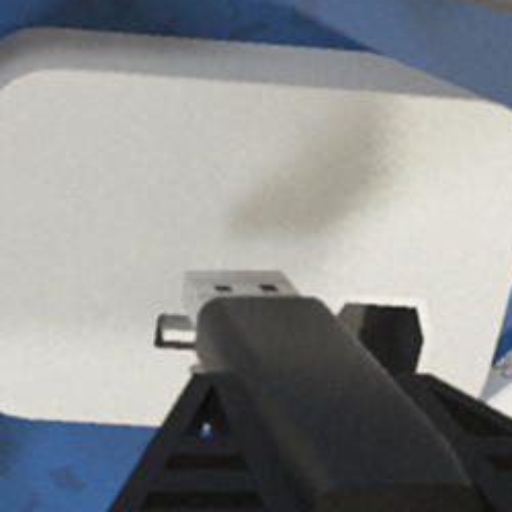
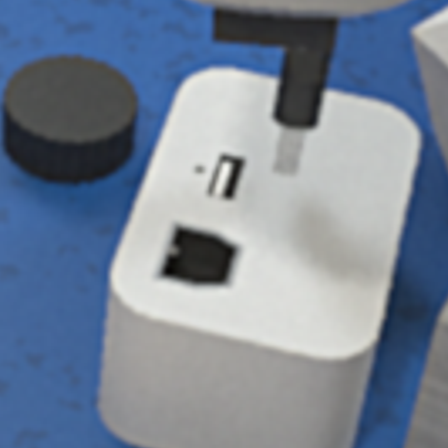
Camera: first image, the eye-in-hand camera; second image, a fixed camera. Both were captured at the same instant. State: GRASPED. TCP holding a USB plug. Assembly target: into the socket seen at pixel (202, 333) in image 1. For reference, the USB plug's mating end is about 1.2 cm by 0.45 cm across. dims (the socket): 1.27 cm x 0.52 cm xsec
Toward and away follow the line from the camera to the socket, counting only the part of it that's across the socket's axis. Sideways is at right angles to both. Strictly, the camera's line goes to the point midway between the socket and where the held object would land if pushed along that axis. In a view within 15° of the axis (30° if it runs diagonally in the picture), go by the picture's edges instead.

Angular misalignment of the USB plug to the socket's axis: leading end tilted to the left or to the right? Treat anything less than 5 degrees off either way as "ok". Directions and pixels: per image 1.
ok
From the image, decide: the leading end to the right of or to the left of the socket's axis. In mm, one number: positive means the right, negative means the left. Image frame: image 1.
+6.1
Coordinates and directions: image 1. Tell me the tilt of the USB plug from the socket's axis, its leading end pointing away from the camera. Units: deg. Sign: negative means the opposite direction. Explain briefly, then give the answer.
If it were straight, the USB plug would be seen about 28° from end-on
It's seen about 28° from end-on
Its rear end leans 28 - 28 = 0°
Answer: 0
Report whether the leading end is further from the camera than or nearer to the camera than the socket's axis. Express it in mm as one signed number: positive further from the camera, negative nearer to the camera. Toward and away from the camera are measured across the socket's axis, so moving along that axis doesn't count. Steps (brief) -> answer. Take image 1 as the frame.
Image 1: leading end at [230, 286], socket at [202, 333]
Image 2: leading end at [288, 154], socket at [226, 176]
Let g be the gap along the axis, d the offset away from image 1's camera, and s the offset to the right in image 1
s ≈ 6.1 mm
In image 1 it looks -3.6 mm out along the axis: 0.5 g + 0.86 d - 0.04 s = -3.6
In image 2 it looks 5.7 mm out along the axis: 0.75 g - 0.32 d - 0.58 s = 5.7
Solving: g = 8.5 mm, d = -8.9 mm
Answer: -8.9
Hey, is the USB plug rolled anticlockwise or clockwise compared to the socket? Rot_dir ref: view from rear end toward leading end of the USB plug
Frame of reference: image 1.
Anticlockwise
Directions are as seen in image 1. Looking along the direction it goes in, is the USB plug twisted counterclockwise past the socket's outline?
Yes.
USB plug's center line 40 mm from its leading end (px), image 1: [364, 483]
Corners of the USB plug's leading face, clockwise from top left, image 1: [183, 269], [281, 269], [278, 303], [180, 303]
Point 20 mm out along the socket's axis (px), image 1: [243, 414]
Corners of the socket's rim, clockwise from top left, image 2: [220, 152], [246, 158], [233, 201], [206, 194]
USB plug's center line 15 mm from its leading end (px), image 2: [300, 93]
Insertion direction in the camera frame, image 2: [-0.08, 0.74, 0.67]
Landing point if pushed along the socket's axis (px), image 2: [282, 188]
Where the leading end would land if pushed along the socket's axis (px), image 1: [213, 259]
